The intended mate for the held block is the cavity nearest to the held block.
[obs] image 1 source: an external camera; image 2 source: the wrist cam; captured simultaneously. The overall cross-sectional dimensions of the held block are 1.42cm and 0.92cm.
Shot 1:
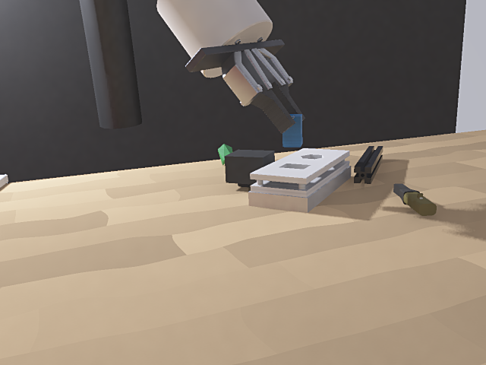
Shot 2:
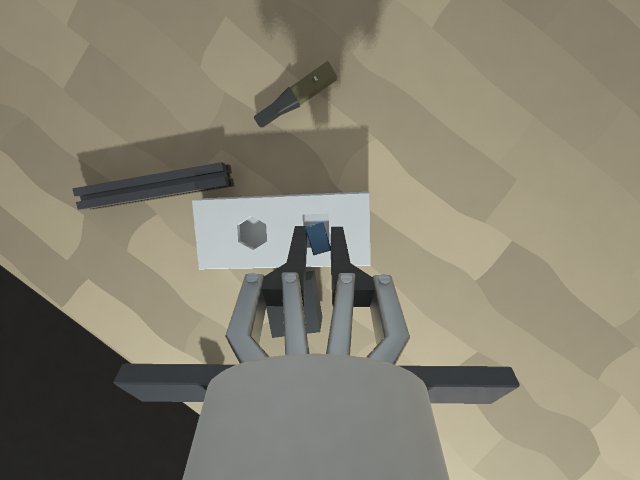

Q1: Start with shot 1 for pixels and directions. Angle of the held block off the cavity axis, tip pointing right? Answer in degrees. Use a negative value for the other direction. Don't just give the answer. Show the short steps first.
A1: Tip at (292, 145)
20 mm back along its center line: (292, 120)
If it were straight, that would be at (292, 120)
The difference has a component of 0.0 px left
At about 1.3 px/mm, that's 0.0 / 1.3 = 0.0 mm
Its back end leans asin(0.0 / 20) = 0° that way
Answer: 0
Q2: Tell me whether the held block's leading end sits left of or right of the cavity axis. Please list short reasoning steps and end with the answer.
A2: Tip at (292, 145), cavity at (294, 166)
Gap along the axis ≈ 16.9 mm
Pushed straight in, it lands at (292, 166)
Its miss has a component of 2.0 px left
Scale that way ≈ 1.26 px/mm
Offset = 2.0 / 1.26 = 1.6 mm
Answer: left
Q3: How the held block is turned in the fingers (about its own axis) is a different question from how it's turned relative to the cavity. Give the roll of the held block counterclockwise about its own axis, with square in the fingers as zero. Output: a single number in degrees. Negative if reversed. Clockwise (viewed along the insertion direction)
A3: 17
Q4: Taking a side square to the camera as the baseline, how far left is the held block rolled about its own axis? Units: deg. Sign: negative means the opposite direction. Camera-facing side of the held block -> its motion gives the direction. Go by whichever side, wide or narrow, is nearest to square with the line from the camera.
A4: 8
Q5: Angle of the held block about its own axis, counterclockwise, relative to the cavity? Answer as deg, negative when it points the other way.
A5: 14
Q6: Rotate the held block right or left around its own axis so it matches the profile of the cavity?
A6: left
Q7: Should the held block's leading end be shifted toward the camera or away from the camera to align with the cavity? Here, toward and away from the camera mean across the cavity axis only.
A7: away
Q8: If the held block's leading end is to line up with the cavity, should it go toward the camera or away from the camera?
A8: away
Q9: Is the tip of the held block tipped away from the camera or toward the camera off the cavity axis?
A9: away
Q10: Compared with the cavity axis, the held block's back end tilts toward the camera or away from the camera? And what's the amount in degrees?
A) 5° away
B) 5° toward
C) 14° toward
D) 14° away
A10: B
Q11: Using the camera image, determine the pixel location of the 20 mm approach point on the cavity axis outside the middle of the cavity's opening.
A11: (294, 141)
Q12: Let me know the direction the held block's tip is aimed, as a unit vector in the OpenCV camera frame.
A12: [0.04, 0.94, 0.33]
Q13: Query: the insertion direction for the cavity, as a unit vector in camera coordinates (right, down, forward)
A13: [0.04, 0.97, 0.25]
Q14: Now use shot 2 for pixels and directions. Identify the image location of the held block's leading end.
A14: (318, 235)
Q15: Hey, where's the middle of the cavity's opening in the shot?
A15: (316, 231)
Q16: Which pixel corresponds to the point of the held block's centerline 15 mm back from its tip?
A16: (318, 237)
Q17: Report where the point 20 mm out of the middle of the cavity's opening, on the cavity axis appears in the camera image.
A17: (313, 234)
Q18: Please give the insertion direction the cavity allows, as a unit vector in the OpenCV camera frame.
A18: [0.07, -0.13, 0.99]
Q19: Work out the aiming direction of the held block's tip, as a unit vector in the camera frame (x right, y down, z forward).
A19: [0.00, -0.10, 0.99]
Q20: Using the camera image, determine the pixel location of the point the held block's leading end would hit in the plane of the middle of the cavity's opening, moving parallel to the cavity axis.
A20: (320, 231)
